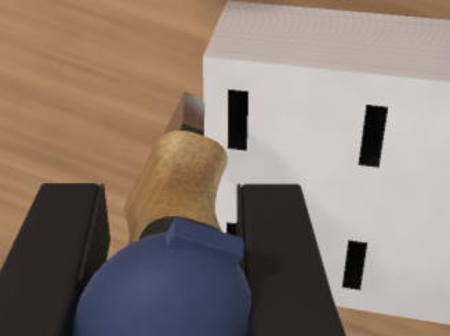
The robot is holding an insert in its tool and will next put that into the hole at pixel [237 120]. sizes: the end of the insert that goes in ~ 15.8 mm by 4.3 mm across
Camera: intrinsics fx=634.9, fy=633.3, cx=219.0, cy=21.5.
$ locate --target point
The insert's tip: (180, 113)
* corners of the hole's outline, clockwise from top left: (228, 89), (248, 91), (247, 151), (227, 148)
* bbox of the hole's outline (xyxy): [227, 89, 248, 151]
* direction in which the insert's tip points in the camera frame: [0.00, -0.49, 0.87]
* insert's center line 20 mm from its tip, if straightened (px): (153, 178)
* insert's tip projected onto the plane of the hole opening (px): (191, 90)

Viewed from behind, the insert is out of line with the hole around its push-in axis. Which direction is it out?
Clockwise

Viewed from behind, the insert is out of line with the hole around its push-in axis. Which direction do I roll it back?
Counterclockwise

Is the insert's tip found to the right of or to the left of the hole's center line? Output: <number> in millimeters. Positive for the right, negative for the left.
-12

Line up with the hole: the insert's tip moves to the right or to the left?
right

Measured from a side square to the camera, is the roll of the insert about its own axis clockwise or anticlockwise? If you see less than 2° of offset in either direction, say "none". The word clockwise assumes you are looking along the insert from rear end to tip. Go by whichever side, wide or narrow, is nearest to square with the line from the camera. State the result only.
clockwise

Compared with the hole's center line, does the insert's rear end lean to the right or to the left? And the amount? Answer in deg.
11° right

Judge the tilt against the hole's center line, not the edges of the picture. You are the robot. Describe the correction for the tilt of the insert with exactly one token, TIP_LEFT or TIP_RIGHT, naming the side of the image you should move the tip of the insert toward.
TIP_RIGHT

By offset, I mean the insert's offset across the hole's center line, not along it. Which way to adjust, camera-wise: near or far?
Far.

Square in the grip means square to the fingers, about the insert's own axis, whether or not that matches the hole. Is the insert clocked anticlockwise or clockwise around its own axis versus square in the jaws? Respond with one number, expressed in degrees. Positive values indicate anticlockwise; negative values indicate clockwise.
-24
